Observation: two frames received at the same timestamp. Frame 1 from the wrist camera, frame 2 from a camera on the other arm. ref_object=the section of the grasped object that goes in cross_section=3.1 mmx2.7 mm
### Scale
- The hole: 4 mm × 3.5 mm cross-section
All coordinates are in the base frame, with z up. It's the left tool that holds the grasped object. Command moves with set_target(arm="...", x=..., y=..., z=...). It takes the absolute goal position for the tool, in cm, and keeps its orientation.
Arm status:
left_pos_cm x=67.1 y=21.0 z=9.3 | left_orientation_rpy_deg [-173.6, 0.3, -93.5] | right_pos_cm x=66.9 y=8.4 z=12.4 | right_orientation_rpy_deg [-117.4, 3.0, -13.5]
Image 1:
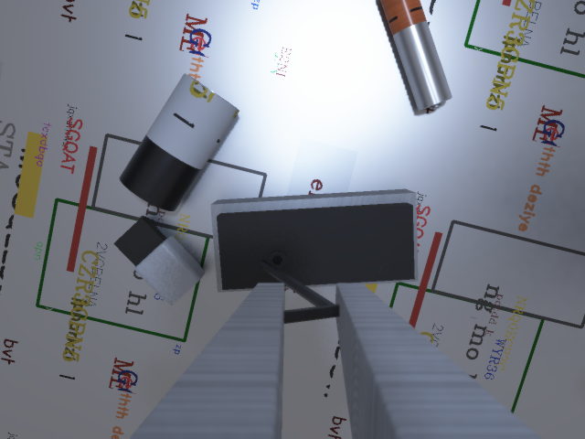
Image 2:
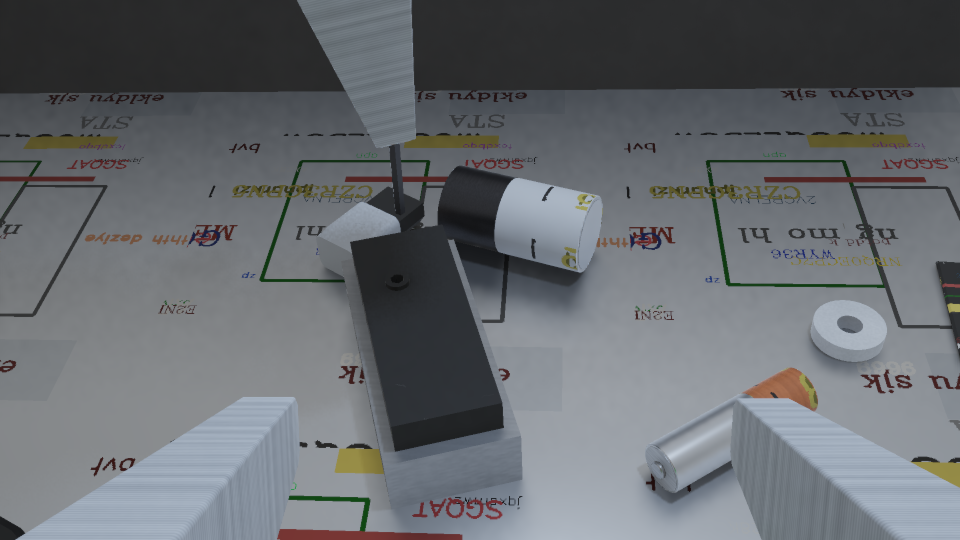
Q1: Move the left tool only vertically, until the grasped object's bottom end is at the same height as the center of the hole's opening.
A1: set_target(arm="left", x=67.1, y=21.0, z=7.2)
